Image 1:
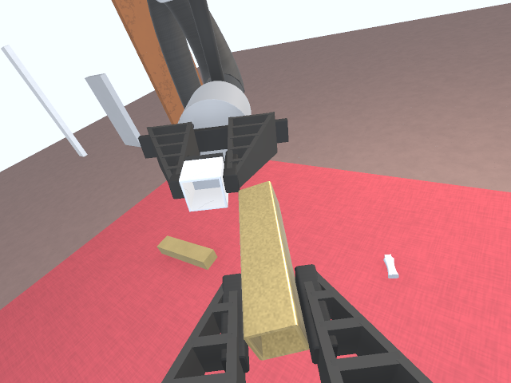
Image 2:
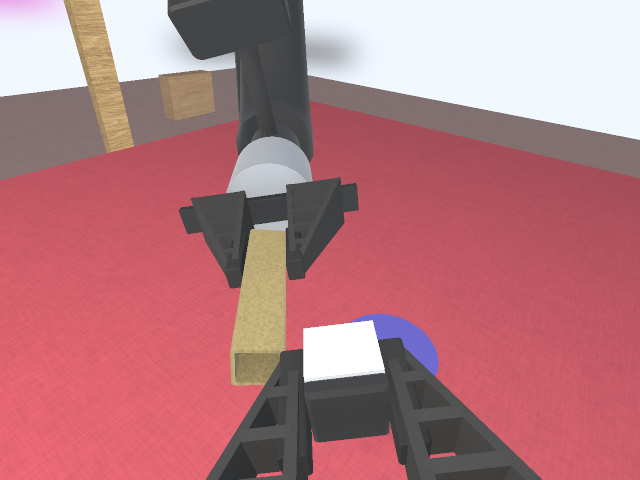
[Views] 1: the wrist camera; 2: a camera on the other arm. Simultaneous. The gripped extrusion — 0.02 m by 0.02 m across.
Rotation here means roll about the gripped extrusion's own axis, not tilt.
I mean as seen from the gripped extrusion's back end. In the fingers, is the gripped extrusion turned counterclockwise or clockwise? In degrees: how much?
counterclockwise, 13°

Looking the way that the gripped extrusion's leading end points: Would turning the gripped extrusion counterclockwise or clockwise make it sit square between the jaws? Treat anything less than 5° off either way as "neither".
clockwise

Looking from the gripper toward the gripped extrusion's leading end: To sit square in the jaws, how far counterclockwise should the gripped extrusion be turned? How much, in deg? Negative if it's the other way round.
-13

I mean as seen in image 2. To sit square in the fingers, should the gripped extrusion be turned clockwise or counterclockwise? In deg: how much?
counterclockwise, 13°

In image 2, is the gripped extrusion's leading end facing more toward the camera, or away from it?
toward
